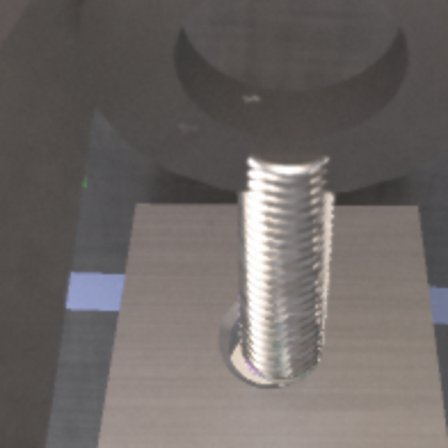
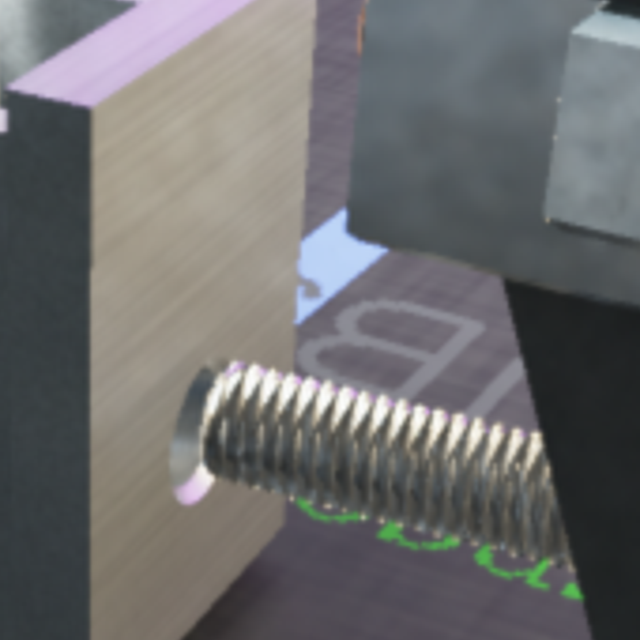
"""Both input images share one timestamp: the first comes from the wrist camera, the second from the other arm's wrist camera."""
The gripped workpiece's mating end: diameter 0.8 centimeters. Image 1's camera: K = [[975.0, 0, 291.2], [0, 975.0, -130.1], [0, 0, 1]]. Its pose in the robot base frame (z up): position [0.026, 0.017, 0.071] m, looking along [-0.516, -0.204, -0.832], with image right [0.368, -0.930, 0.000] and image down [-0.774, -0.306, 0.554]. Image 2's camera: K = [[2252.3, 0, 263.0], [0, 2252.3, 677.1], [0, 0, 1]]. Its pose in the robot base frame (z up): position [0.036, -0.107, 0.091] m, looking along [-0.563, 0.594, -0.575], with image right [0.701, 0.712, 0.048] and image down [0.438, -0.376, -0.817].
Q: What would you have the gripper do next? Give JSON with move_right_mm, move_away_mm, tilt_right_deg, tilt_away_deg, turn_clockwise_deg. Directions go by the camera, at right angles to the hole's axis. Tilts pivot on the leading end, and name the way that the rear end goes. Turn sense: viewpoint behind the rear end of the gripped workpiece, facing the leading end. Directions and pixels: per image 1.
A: {"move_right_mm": -1.1, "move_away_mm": 1.9, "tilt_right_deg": -1, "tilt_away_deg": 1, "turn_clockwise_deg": 0}
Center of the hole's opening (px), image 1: x=270, y=337
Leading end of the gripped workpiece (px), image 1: x=281, y=345
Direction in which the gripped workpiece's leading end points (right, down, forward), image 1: [-0.02, 0.82, 0.57]
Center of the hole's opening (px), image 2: x=203, y=430
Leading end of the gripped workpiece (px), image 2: x=223, y=419
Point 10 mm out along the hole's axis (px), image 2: x=342, y=467
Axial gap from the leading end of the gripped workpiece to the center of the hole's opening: 2 mm
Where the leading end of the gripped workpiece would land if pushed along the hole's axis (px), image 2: x=197, y=412
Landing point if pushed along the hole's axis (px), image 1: x=281, y=356

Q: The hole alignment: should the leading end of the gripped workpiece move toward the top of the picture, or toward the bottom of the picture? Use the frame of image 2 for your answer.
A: Down
